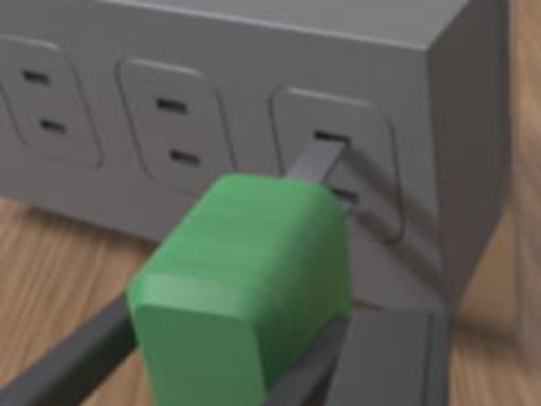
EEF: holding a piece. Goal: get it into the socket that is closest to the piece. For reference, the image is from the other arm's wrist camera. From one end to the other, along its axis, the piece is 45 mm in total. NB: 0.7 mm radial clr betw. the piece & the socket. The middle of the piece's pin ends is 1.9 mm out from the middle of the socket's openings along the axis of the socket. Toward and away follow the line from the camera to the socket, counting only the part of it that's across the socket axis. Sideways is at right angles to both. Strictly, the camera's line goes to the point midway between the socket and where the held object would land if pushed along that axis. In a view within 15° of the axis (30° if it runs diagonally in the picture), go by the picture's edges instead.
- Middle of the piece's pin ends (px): (333, 173)
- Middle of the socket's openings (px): (336, 168)
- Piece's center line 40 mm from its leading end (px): (224, 345)
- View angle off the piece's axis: 40.9°
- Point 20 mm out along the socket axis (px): (274, 242)
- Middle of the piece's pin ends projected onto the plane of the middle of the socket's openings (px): (338, 167)
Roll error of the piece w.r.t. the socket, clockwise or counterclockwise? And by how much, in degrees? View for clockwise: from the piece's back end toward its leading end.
0.0°
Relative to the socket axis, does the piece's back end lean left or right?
Right
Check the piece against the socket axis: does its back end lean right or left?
Right
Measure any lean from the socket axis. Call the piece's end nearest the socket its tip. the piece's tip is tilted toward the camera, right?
no
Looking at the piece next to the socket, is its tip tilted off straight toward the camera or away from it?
Its tip is tilted off away from the camera.
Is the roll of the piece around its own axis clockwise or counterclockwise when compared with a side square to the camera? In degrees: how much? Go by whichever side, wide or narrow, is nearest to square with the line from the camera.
Counterclockwise, 31.8°
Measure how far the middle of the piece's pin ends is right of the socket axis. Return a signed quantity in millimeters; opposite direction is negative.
0.1
